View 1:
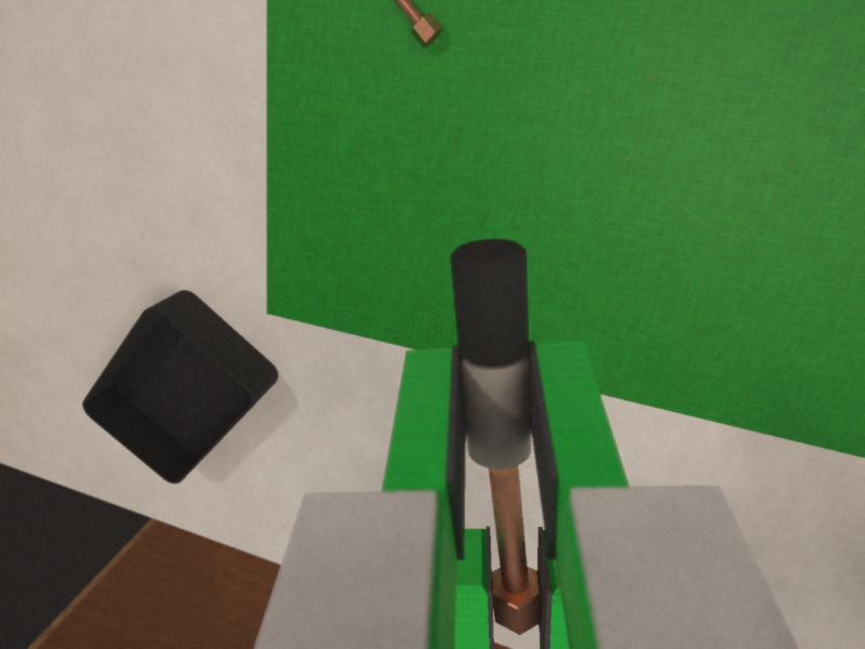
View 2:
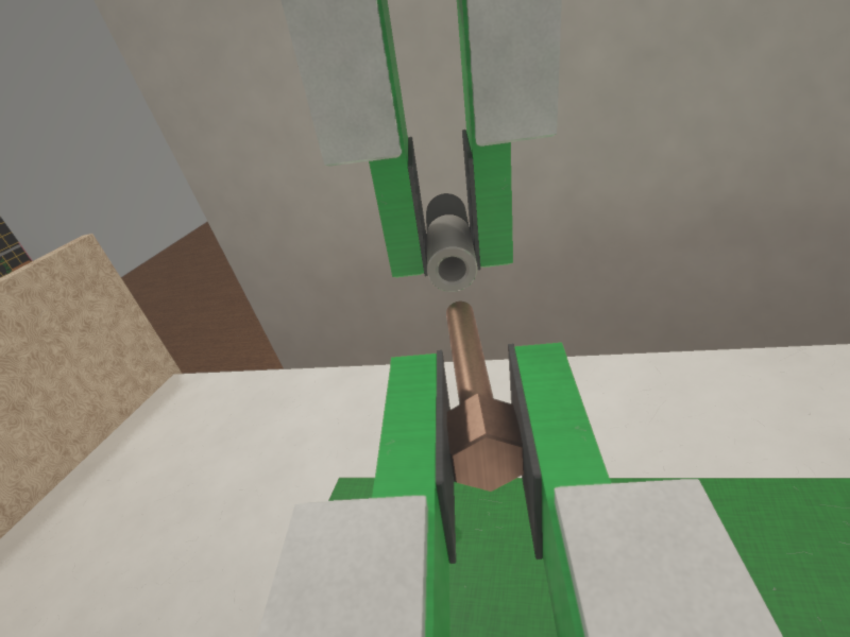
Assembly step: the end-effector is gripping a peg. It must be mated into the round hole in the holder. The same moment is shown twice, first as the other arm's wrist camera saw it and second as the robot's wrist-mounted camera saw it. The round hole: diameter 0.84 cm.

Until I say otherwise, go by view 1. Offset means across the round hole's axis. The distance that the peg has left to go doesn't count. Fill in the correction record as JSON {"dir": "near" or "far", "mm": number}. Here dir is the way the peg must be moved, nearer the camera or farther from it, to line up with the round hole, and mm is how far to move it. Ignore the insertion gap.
{"dir": "near", "mm": 7.6}
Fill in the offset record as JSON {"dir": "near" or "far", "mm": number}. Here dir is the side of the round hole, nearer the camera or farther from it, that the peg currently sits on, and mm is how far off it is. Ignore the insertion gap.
{"dir": "far", "mm": 7.6}
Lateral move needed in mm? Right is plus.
-0.7 mm
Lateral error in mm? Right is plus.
0.7 mm
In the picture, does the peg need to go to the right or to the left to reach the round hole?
It needs to go to the left.
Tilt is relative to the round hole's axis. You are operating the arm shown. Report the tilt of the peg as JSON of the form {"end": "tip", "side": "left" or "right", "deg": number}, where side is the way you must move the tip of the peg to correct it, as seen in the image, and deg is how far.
{"end": "tip", "side": "right", "deg": 2.2}
